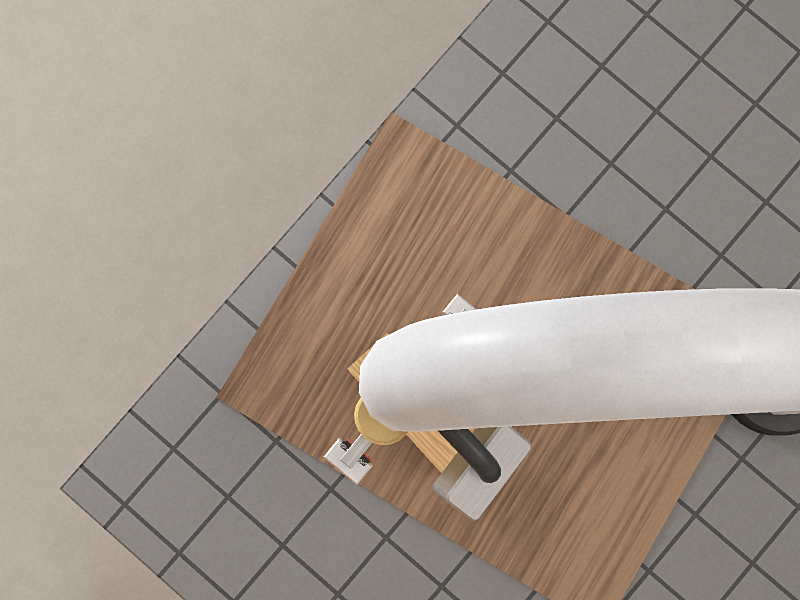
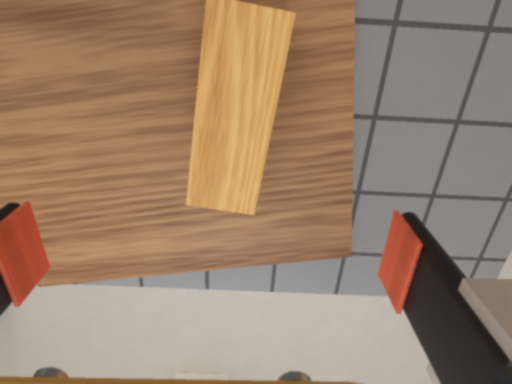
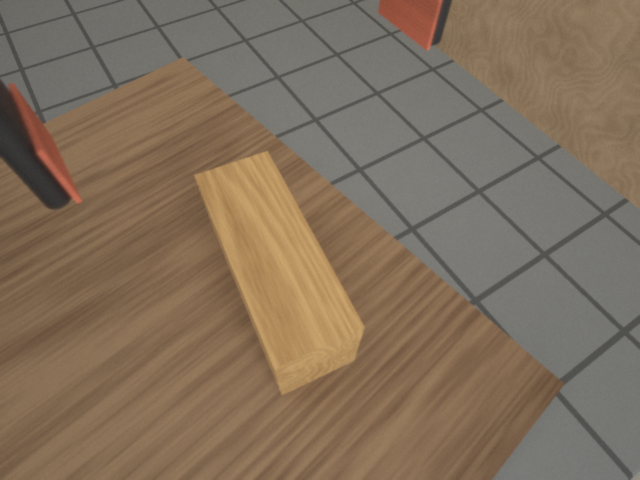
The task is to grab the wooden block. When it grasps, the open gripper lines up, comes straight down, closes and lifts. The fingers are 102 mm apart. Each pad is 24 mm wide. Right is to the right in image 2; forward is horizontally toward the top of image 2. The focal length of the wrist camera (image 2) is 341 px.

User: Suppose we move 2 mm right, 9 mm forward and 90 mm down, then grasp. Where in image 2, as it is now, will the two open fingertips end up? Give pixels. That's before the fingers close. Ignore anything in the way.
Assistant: (136, 120) and (332, 126)

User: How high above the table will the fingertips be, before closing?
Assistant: 55 mm

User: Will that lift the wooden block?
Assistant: No

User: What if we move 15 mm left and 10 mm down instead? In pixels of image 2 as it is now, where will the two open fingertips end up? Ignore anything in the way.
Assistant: (13, 217) and (329, 225)

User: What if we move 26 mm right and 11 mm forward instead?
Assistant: (124, 204) and (484, 213)
